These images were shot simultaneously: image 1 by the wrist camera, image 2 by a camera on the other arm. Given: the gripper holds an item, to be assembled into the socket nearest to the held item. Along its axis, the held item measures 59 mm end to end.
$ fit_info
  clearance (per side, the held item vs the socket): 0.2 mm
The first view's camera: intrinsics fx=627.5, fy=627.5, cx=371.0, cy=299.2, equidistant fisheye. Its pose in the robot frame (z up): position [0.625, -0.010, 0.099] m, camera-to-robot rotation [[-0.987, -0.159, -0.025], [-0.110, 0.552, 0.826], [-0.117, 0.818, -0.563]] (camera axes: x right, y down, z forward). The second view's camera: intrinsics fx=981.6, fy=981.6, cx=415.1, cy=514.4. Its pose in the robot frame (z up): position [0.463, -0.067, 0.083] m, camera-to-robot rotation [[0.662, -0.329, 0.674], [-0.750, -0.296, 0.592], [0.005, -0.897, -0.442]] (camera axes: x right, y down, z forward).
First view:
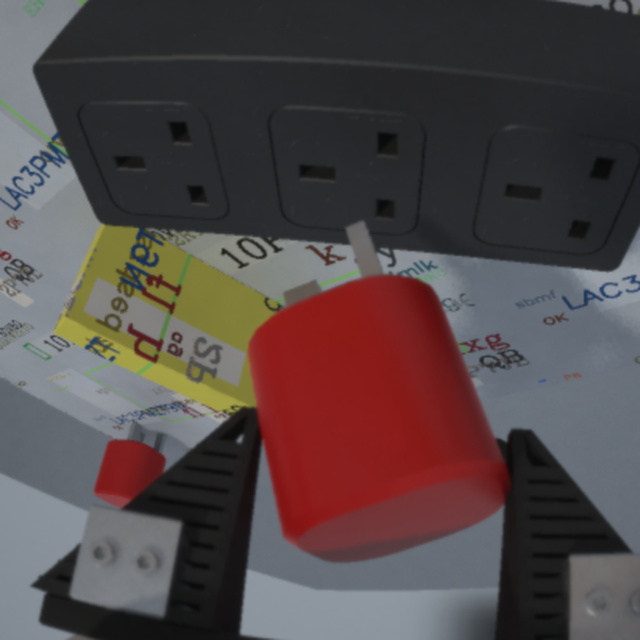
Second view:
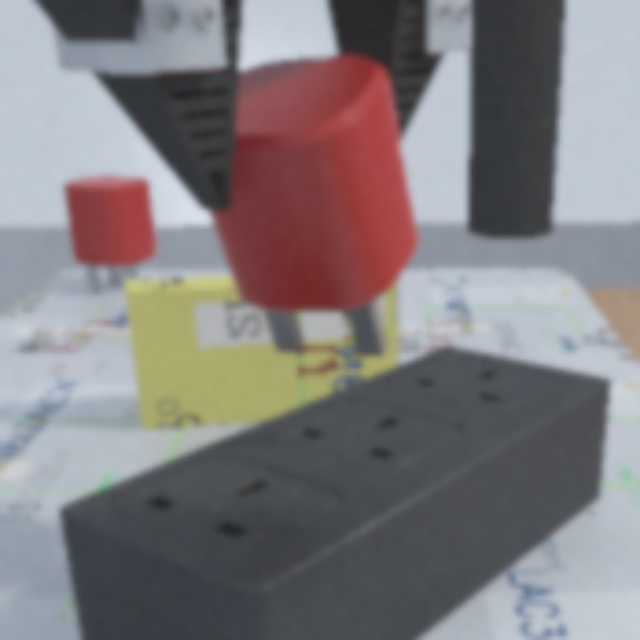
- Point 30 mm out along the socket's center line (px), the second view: [365, 316]
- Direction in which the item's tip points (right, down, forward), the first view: [-0.25, -0.77, 0.58]
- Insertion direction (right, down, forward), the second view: [0.00, 0.90, 0.44]
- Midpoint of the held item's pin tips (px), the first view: [332, 276]
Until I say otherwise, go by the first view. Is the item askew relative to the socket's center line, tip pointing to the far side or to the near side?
Far side
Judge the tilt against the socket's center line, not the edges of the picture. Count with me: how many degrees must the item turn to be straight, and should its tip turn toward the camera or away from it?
6.2 degrees, toward the camera.
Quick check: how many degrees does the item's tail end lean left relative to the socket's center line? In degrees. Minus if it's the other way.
-20.7
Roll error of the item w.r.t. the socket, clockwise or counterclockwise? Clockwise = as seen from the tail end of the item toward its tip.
Counterclockwise
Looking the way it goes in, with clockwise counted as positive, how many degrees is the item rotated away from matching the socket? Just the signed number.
-16.1
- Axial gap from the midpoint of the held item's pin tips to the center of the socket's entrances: 26.1 mm
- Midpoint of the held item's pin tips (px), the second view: [345, 327]
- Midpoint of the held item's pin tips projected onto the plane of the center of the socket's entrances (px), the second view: [348, 426]
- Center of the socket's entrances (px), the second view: [367, 431]
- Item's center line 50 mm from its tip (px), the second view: [293, 133]
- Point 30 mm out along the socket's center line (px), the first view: [327, 274]
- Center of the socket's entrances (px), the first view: [347, 176]
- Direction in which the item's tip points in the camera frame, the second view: [0.17, 0.69, 0.70]
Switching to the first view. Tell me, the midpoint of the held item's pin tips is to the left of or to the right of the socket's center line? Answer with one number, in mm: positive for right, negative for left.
1.3
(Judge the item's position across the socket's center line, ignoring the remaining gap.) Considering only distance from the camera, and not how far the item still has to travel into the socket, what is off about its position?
It is too far from the camera
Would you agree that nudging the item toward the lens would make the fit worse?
No
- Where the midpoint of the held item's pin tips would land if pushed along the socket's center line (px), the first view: [349, 193]
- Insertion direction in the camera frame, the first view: [0.12, -0.82, 0.56]
